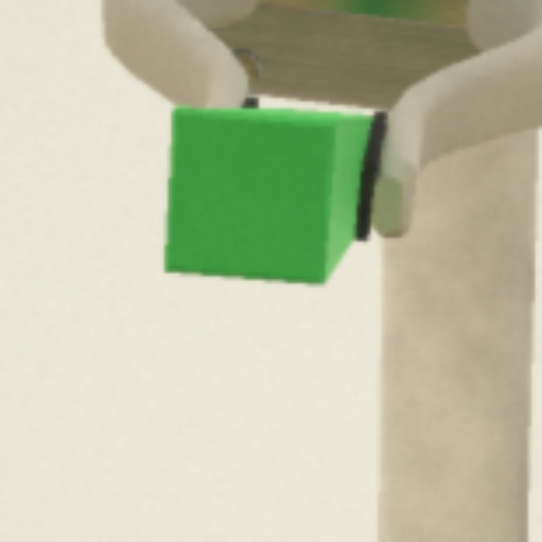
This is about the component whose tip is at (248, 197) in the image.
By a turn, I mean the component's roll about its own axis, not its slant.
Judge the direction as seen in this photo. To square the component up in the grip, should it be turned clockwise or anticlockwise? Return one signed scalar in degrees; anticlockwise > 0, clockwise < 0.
-2

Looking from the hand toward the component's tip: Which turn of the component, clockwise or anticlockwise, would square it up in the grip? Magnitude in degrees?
Anticlockwise, 2°
